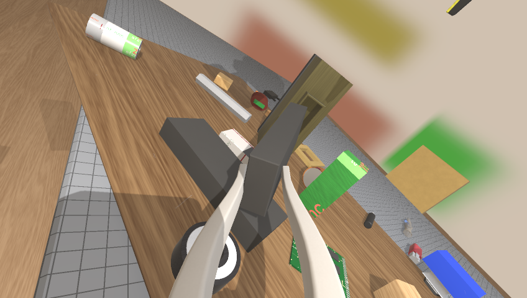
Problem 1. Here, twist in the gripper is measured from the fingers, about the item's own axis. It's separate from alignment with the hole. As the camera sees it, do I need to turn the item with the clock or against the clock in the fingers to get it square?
against
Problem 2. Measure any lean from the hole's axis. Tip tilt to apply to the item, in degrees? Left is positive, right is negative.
+14°
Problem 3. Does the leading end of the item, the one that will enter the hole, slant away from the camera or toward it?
away
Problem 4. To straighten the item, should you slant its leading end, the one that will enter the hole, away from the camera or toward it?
toward
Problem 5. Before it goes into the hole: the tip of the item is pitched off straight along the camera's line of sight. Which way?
Away from the lens
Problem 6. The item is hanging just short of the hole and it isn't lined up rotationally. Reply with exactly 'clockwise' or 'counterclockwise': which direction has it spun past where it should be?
counterclockwise
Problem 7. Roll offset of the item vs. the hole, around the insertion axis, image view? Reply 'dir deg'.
ccw 23
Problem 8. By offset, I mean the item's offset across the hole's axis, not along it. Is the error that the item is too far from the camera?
No
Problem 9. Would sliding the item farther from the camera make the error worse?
No
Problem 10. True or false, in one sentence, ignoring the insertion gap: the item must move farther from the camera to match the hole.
True, it must move farther from the camera.
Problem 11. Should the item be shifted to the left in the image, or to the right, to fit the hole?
It should be shifted to the right.
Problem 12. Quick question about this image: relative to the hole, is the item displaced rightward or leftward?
It's displaced leftward.
